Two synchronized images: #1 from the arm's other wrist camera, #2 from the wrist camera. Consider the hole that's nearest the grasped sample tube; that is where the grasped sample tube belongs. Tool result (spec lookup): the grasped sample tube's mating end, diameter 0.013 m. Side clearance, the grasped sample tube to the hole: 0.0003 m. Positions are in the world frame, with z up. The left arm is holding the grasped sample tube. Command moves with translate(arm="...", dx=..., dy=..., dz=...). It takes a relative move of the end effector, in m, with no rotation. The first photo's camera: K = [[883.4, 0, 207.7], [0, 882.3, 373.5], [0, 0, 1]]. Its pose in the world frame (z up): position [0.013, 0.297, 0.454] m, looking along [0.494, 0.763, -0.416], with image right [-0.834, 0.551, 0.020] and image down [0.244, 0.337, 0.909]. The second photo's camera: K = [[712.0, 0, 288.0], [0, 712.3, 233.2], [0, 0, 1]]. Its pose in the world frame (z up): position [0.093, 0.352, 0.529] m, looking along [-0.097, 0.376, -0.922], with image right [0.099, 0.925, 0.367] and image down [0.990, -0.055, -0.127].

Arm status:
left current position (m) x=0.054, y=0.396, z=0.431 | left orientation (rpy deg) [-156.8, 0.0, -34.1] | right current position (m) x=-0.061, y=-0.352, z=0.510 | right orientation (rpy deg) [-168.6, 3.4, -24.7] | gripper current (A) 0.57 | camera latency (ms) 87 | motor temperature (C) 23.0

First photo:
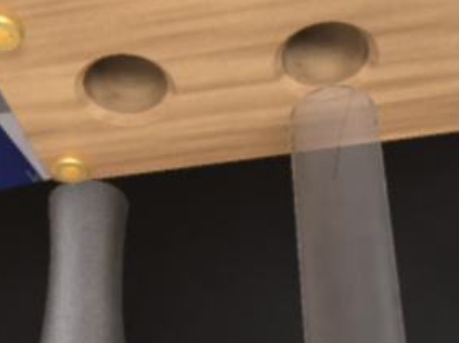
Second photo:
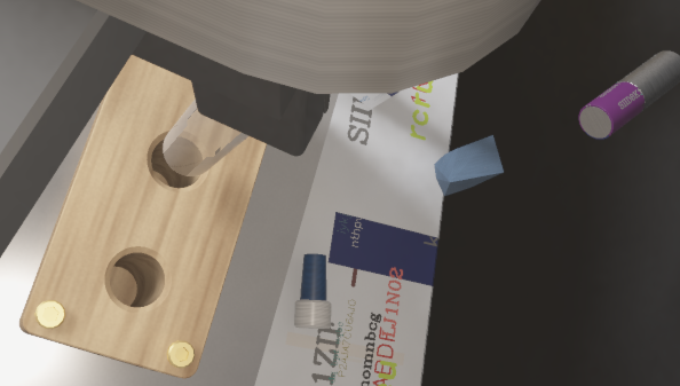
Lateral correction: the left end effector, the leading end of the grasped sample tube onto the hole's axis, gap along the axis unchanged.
translate(arm="left", dx=0.000, dy=0.000, dz=0.000)
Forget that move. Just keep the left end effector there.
translate(arm="left", dx=0.000, dy=0.000, dz=0.000)
